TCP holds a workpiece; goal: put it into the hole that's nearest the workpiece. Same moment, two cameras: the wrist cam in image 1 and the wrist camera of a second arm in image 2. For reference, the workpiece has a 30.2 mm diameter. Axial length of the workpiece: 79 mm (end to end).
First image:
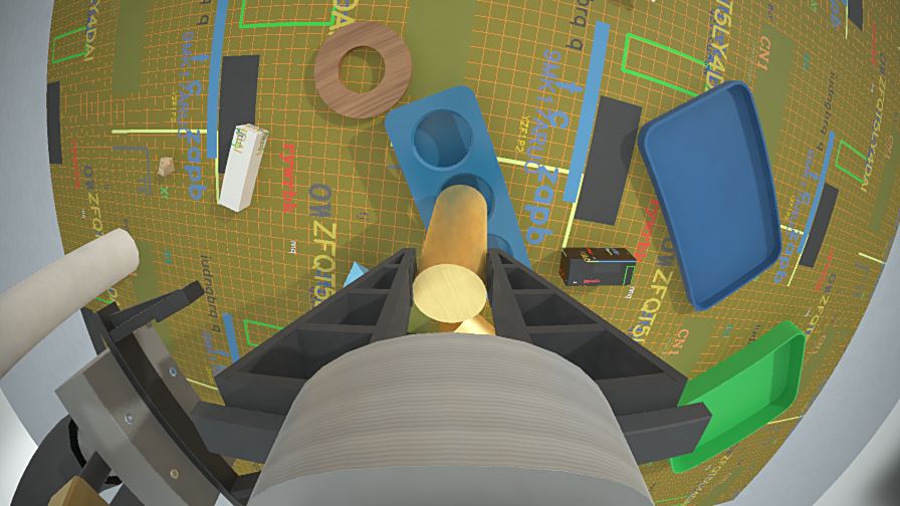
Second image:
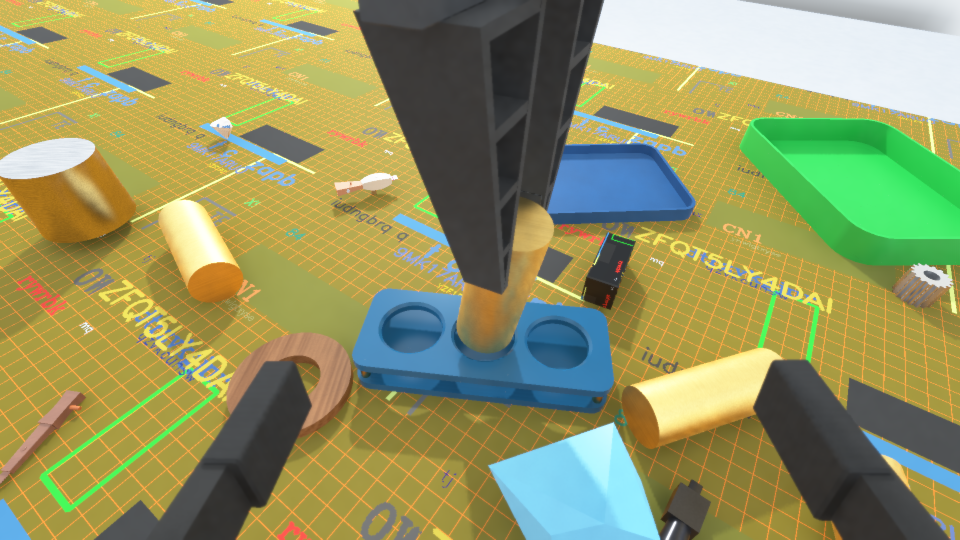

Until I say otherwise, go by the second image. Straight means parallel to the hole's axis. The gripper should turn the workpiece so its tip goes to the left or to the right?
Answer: So the tip goes to the right.
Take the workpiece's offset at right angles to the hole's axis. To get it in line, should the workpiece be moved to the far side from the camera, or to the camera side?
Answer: To the far side from the camera, 3 mm.
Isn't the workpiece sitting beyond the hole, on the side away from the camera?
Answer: No
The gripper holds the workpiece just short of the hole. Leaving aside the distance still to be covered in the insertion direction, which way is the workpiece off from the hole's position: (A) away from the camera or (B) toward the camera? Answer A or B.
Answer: B
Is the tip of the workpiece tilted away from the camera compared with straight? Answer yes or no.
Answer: yes
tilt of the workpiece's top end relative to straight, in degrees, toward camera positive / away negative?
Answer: +7°
